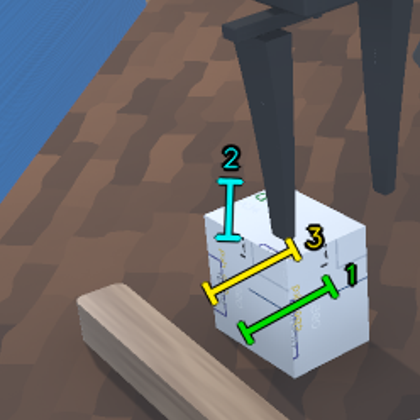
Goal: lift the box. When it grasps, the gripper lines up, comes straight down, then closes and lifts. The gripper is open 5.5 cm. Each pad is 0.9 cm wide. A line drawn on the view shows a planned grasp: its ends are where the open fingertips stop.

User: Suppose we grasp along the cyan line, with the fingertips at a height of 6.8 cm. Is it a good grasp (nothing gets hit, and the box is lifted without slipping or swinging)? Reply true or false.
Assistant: false
